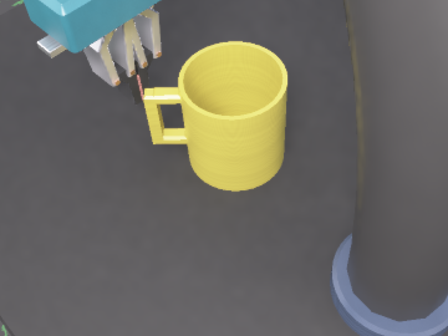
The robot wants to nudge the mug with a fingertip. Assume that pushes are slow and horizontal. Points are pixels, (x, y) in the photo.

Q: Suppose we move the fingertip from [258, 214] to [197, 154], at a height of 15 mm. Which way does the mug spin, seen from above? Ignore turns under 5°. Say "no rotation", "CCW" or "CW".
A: CW
